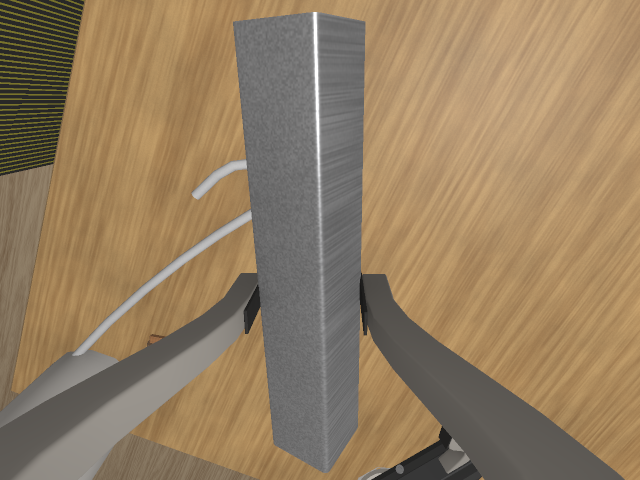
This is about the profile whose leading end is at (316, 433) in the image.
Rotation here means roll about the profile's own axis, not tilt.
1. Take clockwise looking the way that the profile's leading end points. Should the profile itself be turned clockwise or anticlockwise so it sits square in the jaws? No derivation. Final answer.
Anticlockwise
